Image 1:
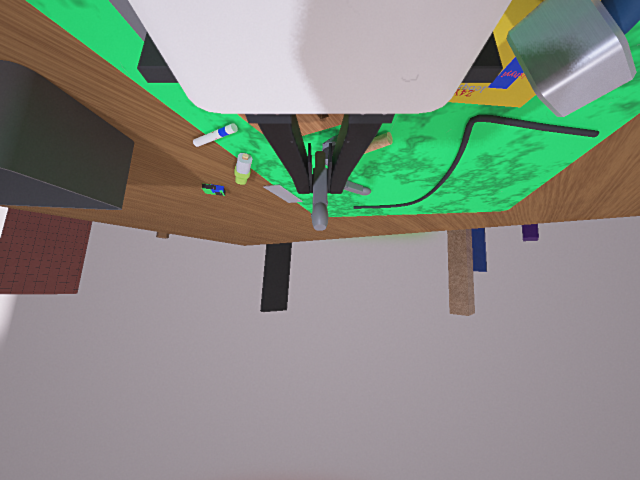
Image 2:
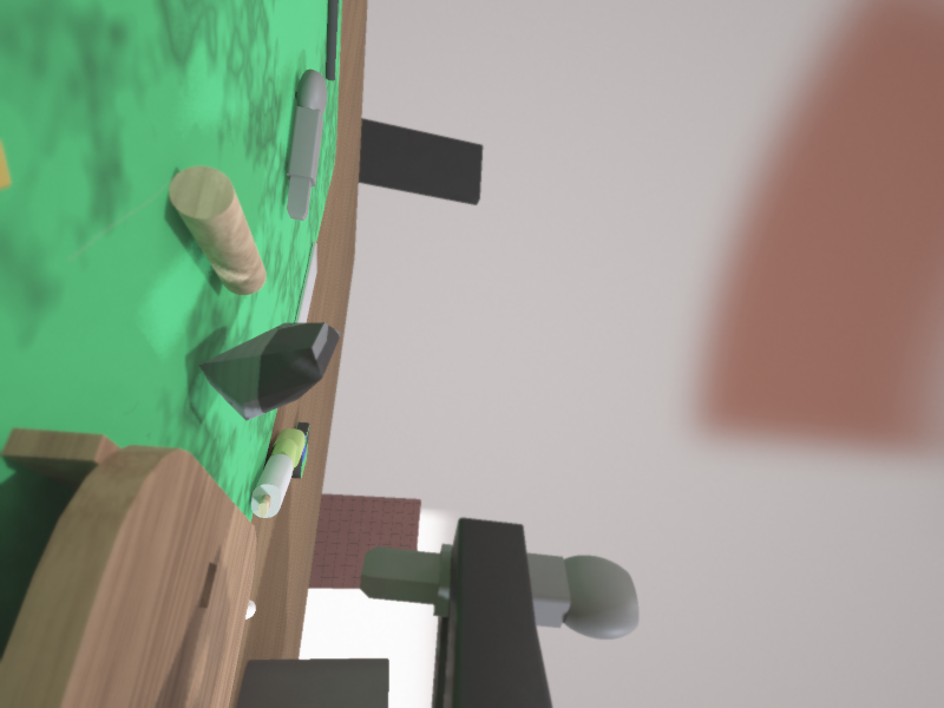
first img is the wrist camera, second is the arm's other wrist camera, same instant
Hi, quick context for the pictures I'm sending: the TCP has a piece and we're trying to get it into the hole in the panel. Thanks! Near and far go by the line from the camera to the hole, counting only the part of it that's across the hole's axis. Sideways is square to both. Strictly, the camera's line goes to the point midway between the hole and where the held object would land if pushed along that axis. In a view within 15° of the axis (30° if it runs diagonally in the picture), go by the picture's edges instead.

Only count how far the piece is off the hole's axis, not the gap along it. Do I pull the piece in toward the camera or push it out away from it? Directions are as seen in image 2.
Pull it in toward the camera, 2.2 mm.
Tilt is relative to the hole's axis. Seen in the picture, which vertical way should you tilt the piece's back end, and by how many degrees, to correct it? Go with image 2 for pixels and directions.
Up, 4.3°
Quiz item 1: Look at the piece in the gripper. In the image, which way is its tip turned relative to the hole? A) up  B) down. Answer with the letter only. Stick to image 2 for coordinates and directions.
A
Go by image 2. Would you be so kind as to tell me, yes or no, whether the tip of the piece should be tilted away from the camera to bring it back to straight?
No
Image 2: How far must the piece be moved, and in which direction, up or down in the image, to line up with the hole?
2.9 mm down
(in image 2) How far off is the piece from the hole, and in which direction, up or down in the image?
2.9 mm up
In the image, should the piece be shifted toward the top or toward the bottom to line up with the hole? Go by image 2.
Toward the bottom
